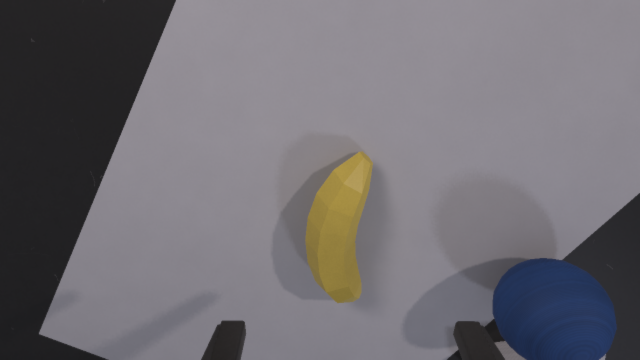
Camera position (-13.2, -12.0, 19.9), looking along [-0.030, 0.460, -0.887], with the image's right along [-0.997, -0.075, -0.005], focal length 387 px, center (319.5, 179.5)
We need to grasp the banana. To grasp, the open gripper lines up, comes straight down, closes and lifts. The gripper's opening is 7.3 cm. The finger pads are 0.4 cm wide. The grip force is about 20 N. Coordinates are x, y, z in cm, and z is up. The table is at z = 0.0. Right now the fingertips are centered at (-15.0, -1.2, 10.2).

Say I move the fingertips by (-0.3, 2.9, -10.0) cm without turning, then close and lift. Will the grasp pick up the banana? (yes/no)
yes

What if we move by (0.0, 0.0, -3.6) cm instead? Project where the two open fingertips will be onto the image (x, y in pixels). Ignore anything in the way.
(260, 260) and (428, 261)
